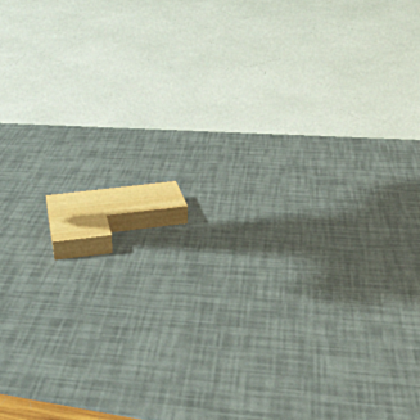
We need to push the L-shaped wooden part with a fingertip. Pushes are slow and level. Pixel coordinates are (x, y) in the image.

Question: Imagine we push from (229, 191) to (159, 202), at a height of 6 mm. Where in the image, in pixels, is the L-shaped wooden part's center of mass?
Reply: (108, 215)

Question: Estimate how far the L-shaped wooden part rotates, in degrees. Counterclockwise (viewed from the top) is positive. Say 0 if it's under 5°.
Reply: 0
